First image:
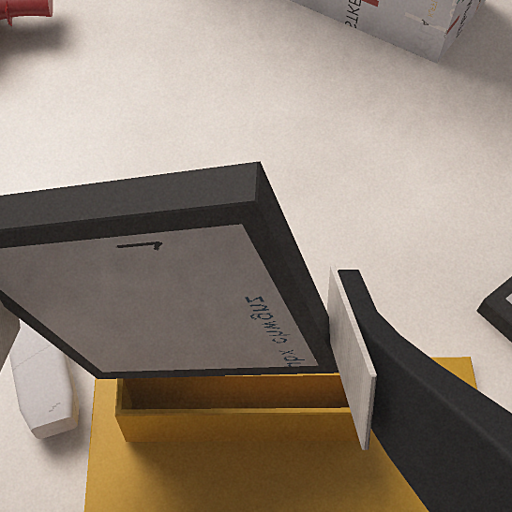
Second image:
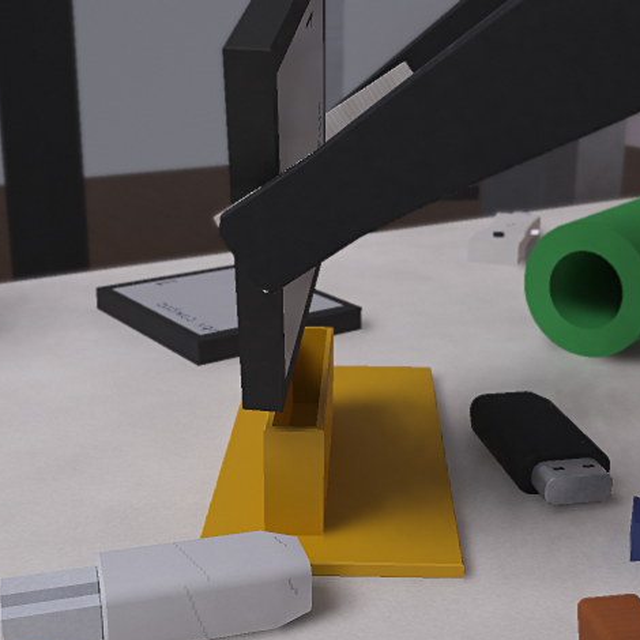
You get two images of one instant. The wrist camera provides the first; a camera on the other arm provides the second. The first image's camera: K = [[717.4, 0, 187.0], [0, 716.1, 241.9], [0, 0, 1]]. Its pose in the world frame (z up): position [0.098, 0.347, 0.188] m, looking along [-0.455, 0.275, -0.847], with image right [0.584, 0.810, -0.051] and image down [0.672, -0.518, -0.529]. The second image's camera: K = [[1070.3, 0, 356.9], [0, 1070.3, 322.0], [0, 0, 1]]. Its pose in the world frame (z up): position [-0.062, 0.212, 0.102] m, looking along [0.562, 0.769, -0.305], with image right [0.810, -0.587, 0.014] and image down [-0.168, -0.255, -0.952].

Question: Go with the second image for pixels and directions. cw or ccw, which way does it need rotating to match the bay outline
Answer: ccw
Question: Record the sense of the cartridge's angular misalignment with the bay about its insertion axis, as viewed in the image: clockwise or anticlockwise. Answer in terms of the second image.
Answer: clockwise
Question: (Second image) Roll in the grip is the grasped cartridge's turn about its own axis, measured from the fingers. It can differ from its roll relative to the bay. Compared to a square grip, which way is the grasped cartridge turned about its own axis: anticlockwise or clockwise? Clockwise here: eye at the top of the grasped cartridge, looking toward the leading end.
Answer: clockwise
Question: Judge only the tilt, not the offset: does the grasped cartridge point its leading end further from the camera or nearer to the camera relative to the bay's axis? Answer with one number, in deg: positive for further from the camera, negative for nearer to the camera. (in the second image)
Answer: 17
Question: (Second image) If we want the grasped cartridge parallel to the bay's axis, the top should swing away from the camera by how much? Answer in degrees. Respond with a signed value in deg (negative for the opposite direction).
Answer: 17
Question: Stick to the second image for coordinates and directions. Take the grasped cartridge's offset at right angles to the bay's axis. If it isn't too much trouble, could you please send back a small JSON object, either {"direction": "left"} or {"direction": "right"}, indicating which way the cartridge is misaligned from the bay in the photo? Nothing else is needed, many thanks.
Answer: {"direction": "left"}
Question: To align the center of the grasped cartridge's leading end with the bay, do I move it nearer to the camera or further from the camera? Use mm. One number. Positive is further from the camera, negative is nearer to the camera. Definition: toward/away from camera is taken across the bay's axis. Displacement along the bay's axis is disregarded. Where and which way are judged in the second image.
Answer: 6
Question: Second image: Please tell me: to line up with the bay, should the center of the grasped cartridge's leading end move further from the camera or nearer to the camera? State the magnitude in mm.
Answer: further, 6 mm
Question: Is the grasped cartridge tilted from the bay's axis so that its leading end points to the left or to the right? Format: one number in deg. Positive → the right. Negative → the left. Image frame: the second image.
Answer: 1
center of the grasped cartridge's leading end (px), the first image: (213,361)
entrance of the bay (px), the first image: (242,392)
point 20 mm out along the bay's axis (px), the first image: (243,359)
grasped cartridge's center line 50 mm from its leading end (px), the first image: (121,254)
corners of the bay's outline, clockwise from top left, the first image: (123,377), (362,375), (366,407), (121,409)
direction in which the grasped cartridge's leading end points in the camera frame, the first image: [0.34, 0.50, 0.80]
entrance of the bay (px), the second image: (303,371)
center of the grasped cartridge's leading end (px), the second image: (288,321)
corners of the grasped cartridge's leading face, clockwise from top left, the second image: (293,247), (325,249), (282,414), (242,410)
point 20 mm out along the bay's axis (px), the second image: (302,278)
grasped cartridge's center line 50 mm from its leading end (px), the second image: (282,81)
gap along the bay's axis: 13 mm
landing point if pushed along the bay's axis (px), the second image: (288,382)
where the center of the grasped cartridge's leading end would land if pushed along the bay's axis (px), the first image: (214,382)
